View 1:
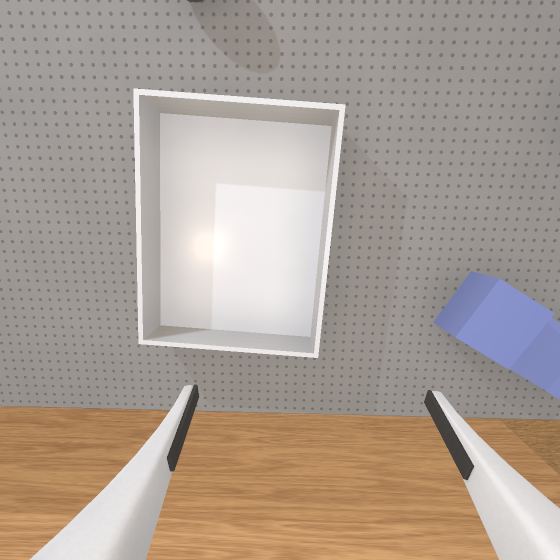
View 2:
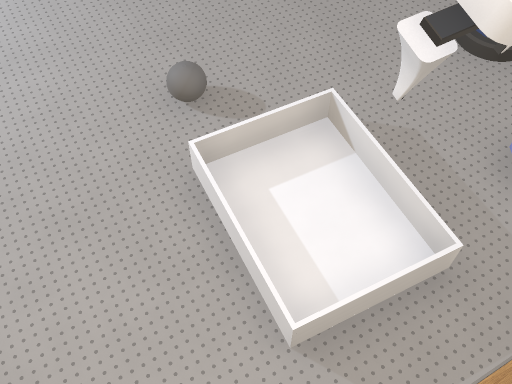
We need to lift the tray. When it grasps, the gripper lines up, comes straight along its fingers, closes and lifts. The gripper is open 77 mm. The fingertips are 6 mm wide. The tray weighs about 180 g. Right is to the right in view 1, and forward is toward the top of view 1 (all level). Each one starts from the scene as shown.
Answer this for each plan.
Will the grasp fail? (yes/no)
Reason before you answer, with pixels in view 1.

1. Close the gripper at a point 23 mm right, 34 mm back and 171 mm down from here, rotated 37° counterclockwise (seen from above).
Open fingertips: (286, 343) and (353, 297)
Their height above the table: 14 mm
Way in: a finger hits the tray at (285, 347).
Answer: yes

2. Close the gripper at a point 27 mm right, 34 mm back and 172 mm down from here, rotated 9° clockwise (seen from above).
Open fingertips: (282, 314) and (363, 328)
Their height above the table: 14 mm
Way in: clear.
The fingers overlap it by 27 mm from their tips.
Width at the pads: 5 mm
Once gripped, the pads press on it about 5° from head-on.
Weight: about 180 g
Center of mass: (238, 233)
The pads can hold that.
Answer: no

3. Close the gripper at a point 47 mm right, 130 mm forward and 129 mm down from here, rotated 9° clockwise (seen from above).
Open fingertips: (311, 103) and (422, 123)
Their height above the table: 57 mm
Way in: clear.
Between the pads: nothing. They close 17 mm short of it.
Answer: yes

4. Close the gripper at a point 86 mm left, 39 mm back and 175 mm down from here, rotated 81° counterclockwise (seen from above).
Open fingertips: (200, 361) and (209, 285)
Their height above the table: 11 mm
Way in: clear.
The fingers overlap it by 30 mm from their tips.
Width at the pads: 4 mm
Once gripped, the pads press on it head-on.
Weight: about 180 g
Center of mass: (238, 233)
The pads can hold that.
Answer: no

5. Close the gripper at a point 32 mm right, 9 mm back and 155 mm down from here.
Open fingertips: (288, 299) and (377, 301)
Their height above the table: 31 mm
Way in: clear.
The fingers overlap it by 10 mm from their tips.
Width at the pads: 3 mm
Once gripped, the pads press on it head-on.
Weight: about 180 g
Center of mass: (238, 233)
The pads can hold that.
Answer: no

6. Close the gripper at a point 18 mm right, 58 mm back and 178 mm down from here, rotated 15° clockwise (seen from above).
Open fingertips: (274, 332) and (350, 353)
Their height above the table: 8 mm
Way in: a finger hits the tray at (266, 353).
Answer: yes

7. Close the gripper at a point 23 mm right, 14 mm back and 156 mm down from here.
Open fingertips: (277, 304) and (366, 306)
Their height above the table: 30 mm
Way in: clear.
The fingers overlap it by 10 mm from their tips.
Width at the pads: 3 mm
Once gripped, the pads press on it head-on.
Weight: about 180 g
Center of mass: (238, 233)
The pads can hold that.
Answer: no

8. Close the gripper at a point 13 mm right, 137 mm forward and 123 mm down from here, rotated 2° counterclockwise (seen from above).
Open fingertips: (261, 99) and (378, 96)
Their height above the table: 62 mm
Way in: clear.
Between the pads: nothing. They close 23 mm short of it.
Answer: yes
